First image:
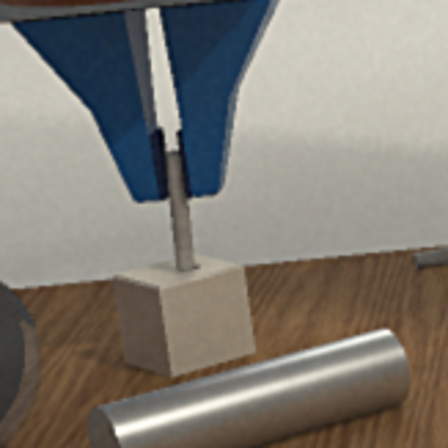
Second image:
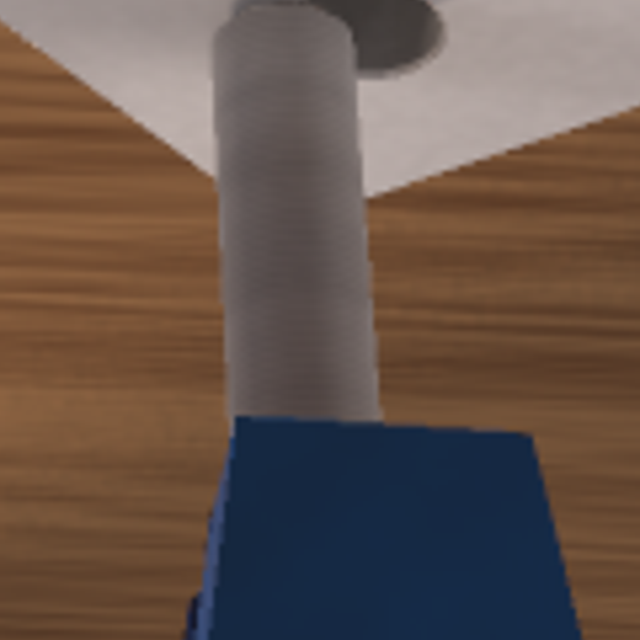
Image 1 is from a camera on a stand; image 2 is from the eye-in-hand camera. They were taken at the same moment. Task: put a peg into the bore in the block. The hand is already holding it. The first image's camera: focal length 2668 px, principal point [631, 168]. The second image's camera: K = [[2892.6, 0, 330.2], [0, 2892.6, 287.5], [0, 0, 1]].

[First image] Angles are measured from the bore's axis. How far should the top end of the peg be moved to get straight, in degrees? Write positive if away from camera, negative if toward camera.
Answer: -3°
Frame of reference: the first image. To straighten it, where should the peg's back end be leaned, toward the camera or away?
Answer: It should be leaned toward the camera.
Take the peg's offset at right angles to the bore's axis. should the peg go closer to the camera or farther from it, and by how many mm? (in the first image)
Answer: farther from the camera, 3 mm
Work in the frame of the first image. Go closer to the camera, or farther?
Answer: Farther.
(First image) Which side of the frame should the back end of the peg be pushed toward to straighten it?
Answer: Left
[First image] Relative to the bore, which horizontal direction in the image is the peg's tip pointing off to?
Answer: Left
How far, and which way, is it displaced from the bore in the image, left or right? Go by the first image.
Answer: 1 mm left
